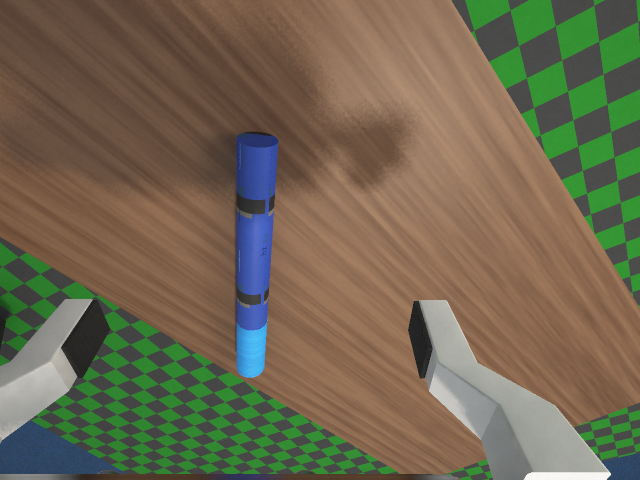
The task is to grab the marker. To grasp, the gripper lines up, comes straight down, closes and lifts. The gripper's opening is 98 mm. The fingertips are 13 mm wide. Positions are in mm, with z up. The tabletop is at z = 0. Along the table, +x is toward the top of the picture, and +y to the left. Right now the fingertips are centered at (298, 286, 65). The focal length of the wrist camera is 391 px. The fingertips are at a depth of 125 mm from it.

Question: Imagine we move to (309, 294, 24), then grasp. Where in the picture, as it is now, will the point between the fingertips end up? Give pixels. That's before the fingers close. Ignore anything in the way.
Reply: (248, 217)

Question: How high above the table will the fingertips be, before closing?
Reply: 24 mm

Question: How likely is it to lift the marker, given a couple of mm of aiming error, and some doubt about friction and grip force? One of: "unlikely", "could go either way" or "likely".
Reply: unlikely

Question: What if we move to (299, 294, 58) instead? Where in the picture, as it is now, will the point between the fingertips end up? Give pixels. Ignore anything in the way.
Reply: (237, 296)

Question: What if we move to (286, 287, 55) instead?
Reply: (262, 318)

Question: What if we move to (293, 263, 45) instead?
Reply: (328, 283)

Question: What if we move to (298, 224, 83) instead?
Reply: (467, 359)
